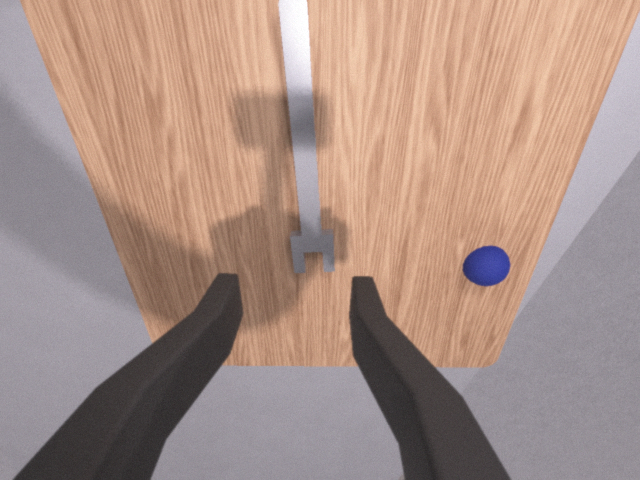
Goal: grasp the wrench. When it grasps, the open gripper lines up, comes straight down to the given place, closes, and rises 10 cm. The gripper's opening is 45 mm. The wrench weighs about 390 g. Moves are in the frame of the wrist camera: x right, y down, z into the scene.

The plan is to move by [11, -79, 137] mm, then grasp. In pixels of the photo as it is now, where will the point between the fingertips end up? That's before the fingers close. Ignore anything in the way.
[321, 174]

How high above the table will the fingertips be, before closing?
8 mm

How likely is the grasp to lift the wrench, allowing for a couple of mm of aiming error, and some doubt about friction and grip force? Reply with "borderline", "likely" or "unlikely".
borderline

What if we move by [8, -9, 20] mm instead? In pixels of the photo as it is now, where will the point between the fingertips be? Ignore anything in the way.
[315, 270]

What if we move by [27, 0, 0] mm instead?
[361, 296]

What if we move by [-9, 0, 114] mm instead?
[295, 270]

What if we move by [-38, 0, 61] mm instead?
[240, 278]
